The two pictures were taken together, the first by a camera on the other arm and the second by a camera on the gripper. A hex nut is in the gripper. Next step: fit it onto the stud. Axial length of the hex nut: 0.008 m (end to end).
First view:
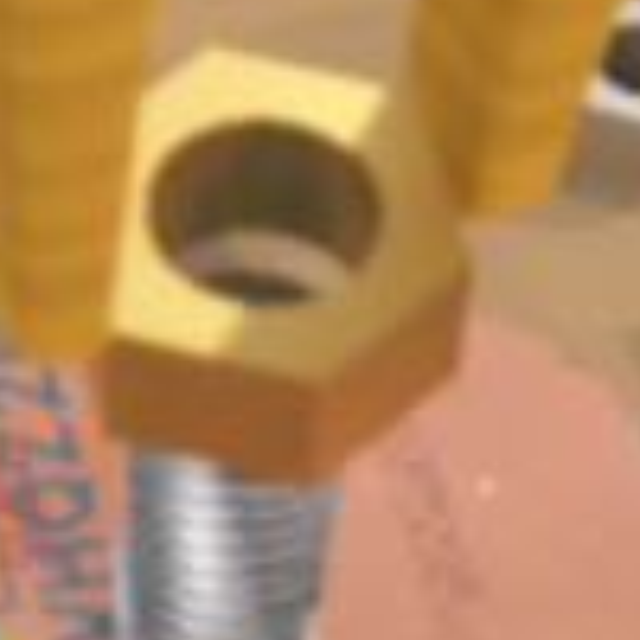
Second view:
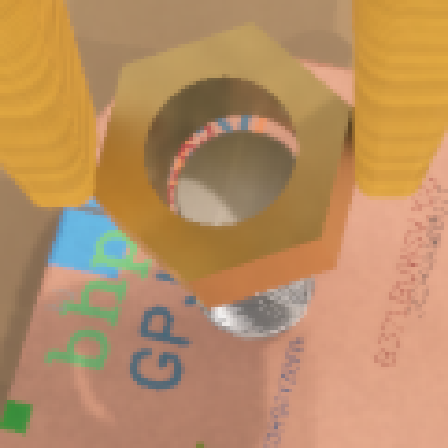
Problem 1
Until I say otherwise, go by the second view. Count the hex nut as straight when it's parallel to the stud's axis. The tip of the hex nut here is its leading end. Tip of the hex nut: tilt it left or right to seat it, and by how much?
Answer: Left by 7°
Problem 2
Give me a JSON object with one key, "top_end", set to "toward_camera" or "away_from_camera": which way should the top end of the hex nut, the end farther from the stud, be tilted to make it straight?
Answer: {"top_end": "away_from_camera"}
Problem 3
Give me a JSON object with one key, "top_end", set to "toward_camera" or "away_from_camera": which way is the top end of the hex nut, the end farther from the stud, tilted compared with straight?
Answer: {"top_end": "toward_camera"}
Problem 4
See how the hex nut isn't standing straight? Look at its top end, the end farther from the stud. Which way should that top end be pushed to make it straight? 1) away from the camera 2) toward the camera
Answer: 1
